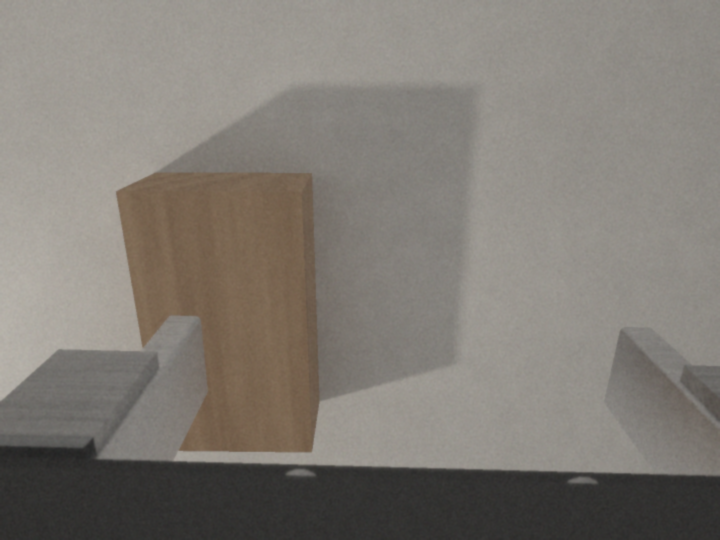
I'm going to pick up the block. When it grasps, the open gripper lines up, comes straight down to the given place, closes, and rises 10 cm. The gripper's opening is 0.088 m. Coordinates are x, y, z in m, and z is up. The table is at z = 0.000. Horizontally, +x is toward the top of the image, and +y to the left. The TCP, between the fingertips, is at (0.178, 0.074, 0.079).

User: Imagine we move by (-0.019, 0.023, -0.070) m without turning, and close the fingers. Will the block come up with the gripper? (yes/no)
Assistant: no

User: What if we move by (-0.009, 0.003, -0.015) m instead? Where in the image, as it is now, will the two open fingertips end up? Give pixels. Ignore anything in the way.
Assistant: (216, 356) and (566, 365)

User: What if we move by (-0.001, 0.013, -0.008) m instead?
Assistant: (161, 338) and (538, 348)

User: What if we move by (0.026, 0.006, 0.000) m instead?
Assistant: (158, 240) and (601, 251)

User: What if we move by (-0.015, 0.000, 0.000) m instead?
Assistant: (212, 412) and (599, 423)
